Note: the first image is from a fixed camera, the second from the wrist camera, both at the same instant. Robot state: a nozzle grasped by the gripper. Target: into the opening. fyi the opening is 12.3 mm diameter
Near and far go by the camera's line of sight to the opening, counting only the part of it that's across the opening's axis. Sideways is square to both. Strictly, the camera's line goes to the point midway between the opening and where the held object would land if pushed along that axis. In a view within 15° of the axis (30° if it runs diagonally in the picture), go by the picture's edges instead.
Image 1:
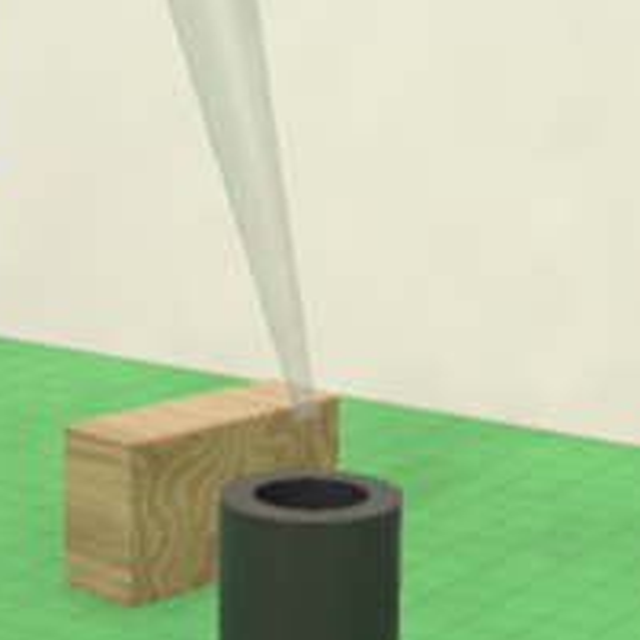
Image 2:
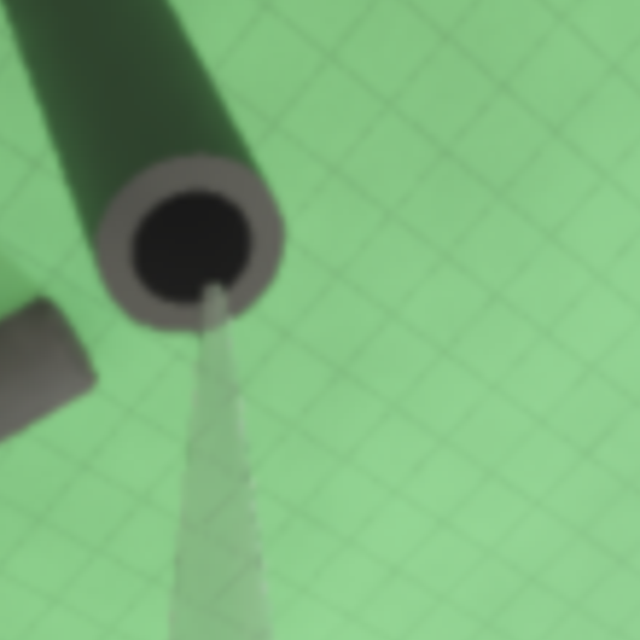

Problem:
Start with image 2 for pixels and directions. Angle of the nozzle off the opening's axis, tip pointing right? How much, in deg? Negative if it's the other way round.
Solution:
15
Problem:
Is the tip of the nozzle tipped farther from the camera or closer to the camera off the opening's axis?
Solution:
Closer
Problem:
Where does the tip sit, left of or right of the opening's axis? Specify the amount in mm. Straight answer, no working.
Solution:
Right, 0.2 mm
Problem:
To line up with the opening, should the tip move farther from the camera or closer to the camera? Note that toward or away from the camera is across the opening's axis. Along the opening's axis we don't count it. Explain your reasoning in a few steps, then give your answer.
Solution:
Image 2: tip at [214, 294], opening at [191, 248]
Image 1: tip at [307, 418], opening at [311, 493]
Let g be the gap along the axis, d the offset away from image 2's camera, and s the offset to the right in image 2
s ≈ 0.2 mm
In image 2 it looks 4.7 mm out along the axis: 0.5 g + 0.87 d = 4.7
In image 1 it looks 7.7 mm out along the axis: 0.96 g - 0.14 d - 0.25 s = 7.7
Solving: g = 8.2 mm, d = 0.7 mm
Final answer: Closer
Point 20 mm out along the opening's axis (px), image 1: [314, 303]
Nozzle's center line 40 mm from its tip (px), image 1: [220, 29]
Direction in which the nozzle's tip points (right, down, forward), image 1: [0.22, 0.97, 0.11]
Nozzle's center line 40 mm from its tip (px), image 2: [220, 626]
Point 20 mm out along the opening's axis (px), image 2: [238, 354]
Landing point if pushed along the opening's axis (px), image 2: [196, 253]
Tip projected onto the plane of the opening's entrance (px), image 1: [306, 495]
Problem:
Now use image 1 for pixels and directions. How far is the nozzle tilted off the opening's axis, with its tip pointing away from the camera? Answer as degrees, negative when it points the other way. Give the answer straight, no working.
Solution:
-10
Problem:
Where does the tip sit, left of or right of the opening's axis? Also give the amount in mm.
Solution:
Left, 0.5 mm
